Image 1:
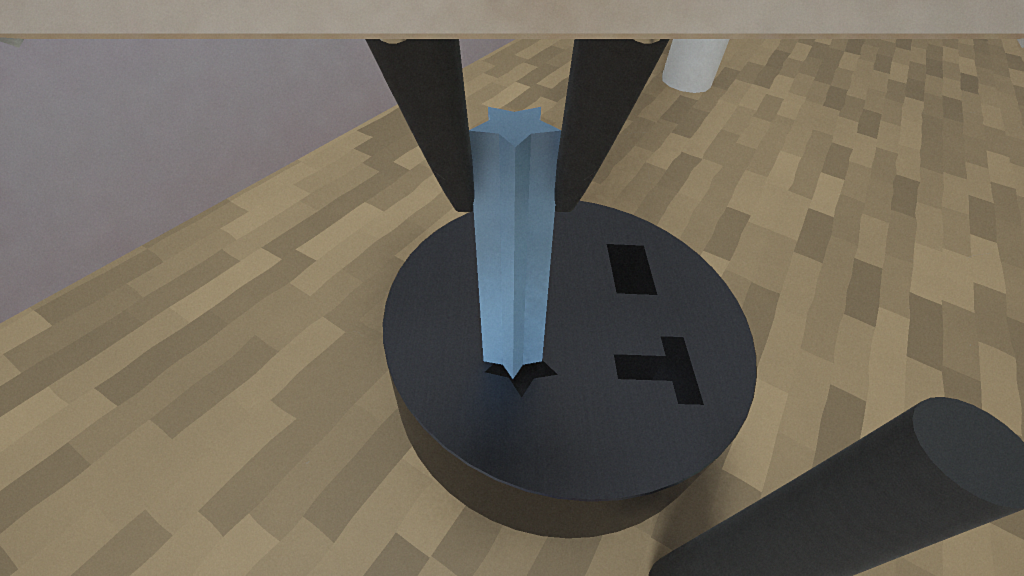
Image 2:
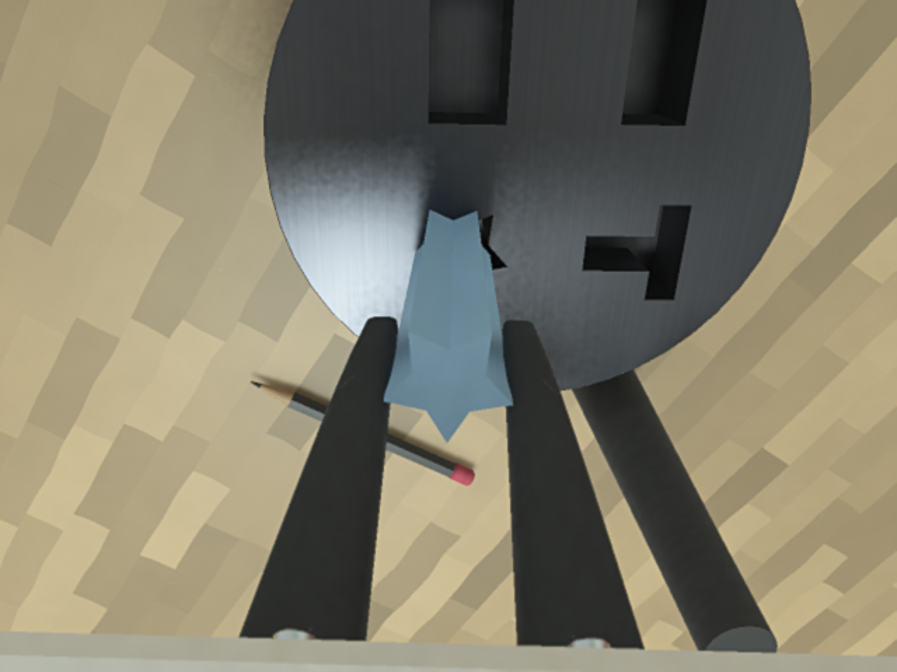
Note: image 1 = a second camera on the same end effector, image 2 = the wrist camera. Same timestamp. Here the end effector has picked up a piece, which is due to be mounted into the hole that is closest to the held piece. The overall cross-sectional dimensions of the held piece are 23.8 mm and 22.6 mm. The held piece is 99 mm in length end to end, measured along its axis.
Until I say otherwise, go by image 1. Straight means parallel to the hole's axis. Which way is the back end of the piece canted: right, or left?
It's canted left.
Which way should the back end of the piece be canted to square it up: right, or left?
It should be canted right.
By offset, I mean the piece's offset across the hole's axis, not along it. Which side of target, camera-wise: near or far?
Far.
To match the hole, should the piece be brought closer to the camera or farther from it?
Closer
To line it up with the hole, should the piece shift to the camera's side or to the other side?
the camera's side
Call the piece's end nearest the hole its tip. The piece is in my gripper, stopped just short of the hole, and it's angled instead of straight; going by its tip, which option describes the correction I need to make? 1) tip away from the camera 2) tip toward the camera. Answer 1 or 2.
1
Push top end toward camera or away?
toward
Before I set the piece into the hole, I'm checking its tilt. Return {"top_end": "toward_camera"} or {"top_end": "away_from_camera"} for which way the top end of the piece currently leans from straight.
{"top_end": "away_from_camera"}
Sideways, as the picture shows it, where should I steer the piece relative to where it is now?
Further right
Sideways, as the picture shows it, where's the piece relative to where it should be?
Too far left
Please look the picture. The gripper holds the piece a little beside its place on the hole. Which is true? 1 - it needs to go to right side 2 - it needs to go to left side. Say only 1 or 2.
1
